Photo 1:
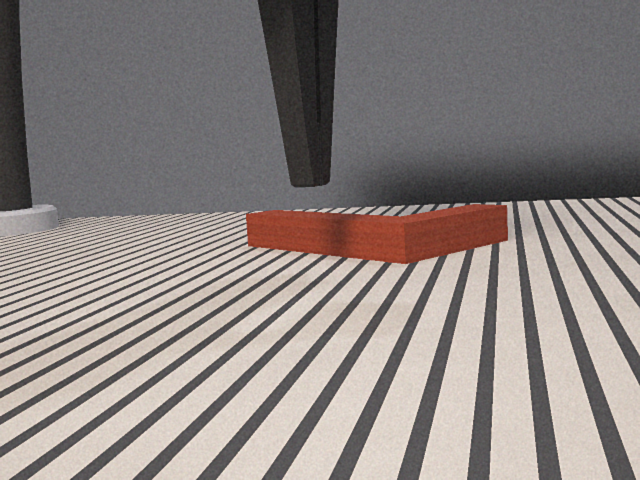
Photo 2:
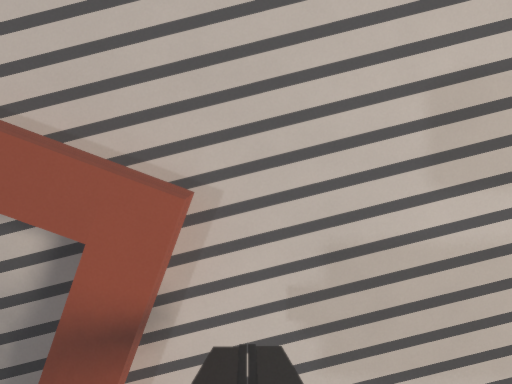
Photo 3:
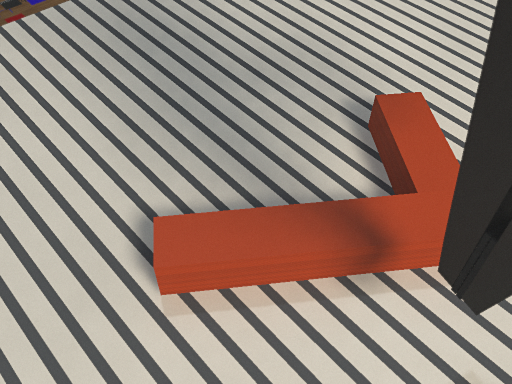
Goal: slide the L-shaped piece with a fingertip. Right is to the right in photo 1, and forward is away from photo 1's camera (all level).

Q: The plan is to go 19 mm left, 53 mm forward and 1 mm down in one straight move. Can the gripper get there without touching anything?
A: Yes
